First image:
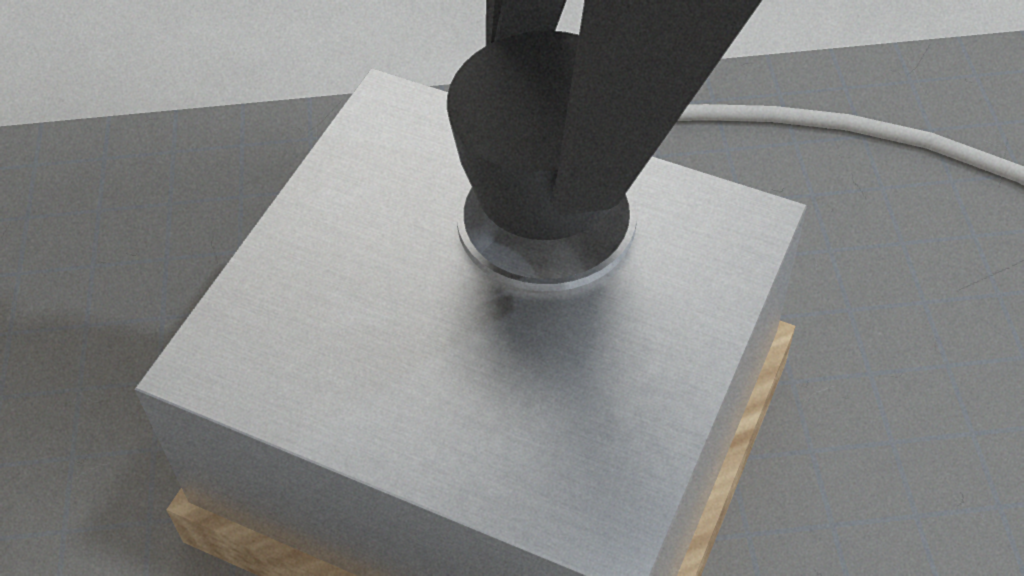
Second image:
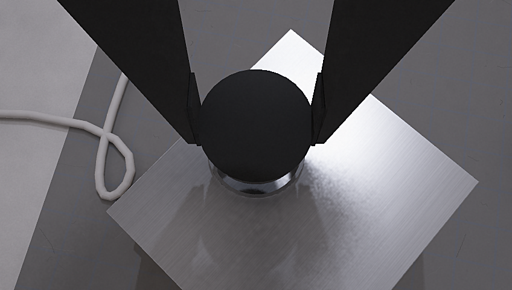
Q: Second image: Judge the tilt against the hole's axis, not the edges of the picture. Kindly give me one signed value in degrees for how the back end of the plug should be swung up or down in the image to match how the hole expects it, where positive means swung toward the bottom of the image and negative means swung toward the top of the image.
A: -2°
